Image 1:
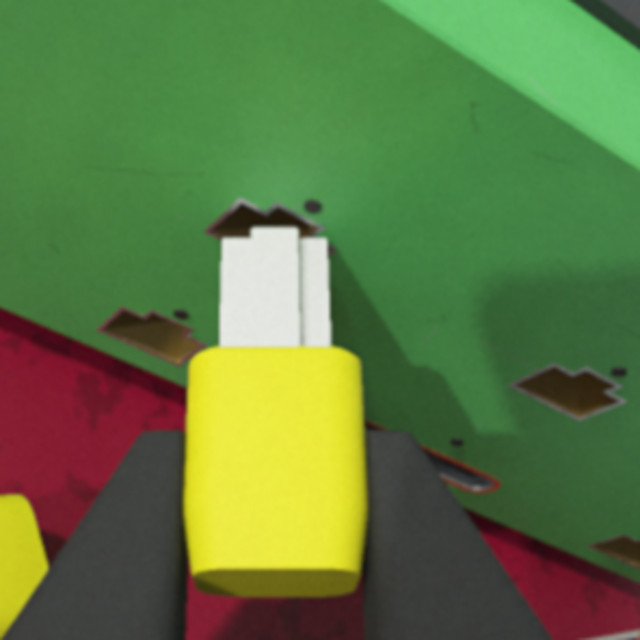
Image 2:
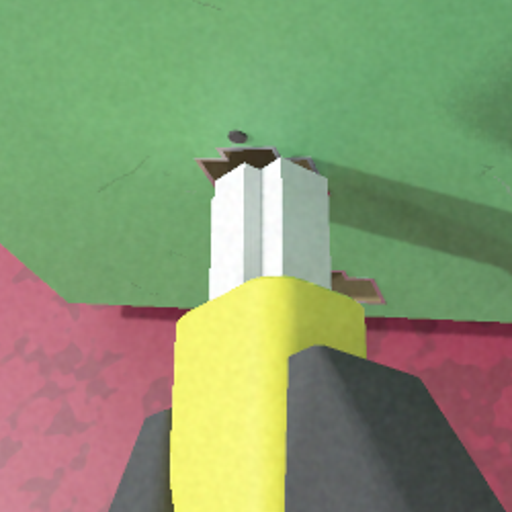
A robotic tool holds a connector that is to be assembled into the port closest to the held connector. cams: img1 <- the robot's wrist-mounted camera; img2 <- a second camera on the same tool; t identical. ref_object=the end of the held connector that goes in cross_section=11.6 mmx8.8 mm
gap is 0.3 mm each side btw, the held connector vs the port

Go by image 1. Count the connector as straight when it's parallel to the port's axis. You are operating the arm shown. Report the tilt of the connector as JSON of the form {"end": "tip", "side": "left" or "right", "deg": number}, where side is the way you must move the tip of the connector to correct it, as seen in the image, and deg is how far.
{"end": "tip", "side": "right", "deg": 9}
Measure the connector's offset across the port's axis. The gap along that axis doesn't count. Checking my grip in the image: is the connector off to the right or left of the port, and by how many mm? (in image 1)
Right, 0.7 mm
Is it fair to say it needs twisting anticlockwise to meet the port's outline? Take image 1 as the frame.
No
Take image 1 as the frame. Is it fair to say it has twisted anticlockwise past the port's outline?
Yes
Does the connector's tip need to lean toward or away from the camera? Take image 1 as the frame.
It needs to lean away from the camera.
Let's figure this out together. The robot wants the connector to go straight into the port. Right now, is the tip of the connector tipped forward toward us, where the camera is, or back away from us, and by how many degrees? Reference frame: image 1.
Forward toward us, 5 degrees.
